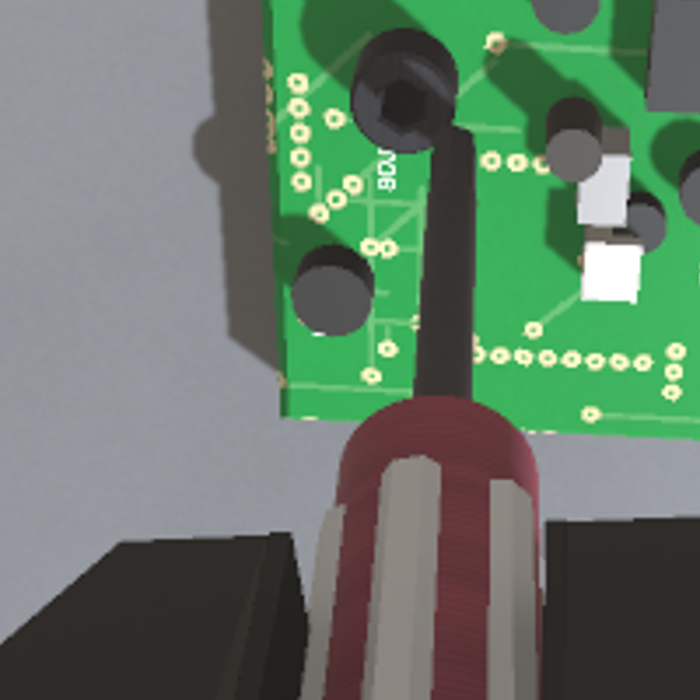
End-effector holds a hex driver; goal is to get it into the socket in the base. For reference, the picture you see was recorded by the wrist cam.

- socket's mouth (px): (402, 106)
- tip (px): (454, 144)
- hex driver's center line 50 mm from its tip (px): (437, 517)
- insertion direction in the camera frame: [-0.01, -0.63, 0.78]
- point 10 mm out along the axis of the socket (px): (393, 161)
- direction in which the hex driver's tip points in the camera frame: [-0.04, -0.63, 0.78]
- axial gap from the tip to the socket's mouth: 1.3 mm
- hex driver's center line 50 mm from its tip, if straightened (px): (413, 517)
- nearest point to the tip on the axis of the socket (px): (401, 113)
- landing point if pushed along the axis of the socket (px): (455, 137)
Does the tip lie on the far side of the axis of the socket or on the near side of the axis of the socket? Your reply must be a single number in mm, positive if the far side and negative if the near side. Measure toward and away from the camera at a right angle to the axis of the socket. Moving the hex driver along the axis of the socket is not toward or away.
1.8
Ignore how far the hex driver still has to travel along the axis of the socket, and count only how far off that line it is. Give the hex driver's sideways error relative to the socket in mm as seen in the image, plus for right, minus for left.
+4.5 mm
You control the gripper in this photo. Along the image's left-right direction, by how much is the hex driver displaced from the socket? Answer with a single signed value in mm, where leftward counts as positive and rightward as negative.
-4.5 mm
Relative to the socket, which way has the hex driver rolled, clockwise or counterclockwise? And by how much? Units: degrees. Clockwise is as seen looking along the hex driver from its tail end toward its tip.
counterclockwise, 6.6 deg
